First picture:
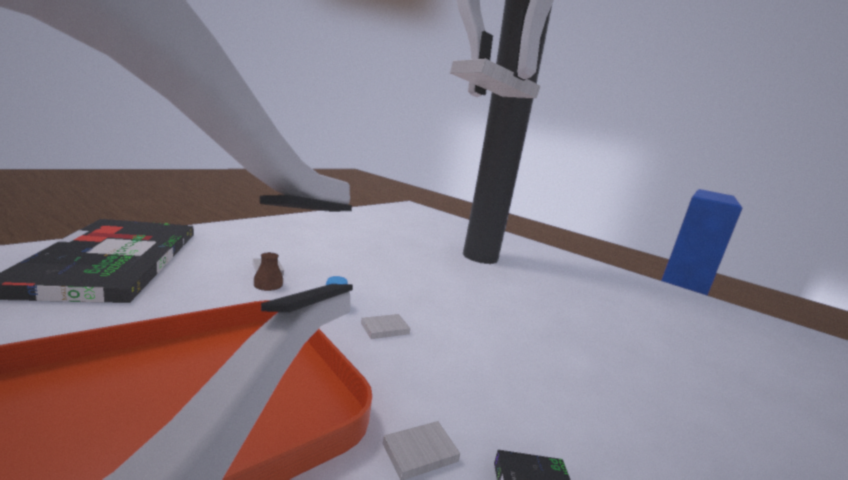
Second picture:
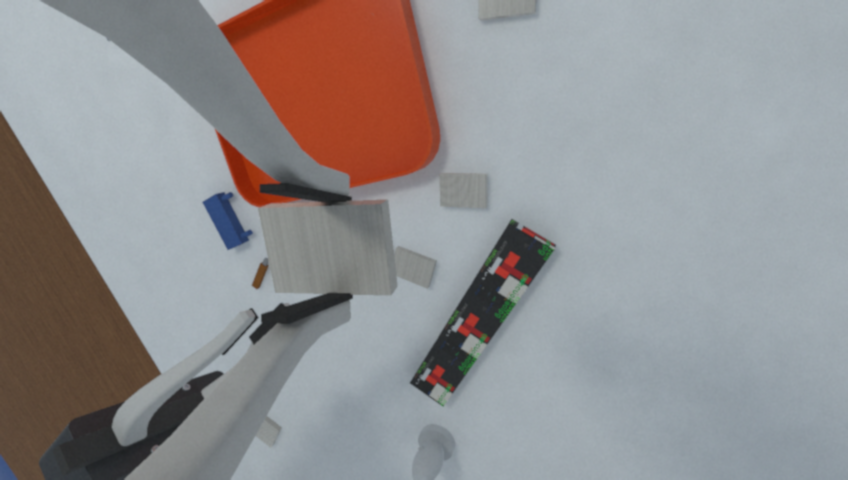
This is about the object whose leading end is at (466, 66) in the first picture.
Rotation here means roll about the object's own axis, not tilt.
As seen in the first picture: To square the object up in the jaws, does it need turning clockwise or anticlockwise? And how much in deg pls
16.4° anticlockwise
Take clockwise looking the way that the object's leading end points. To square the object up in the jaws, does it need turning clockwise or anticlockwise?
Clockwise
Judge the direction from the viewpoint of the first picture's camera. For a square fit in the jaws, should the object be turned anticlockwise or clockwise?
Anticlockwise
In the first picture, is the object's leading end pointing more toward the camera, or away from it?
Toward
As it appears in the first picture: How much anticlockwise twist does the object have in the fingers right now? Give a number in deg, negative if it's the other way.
-16.4
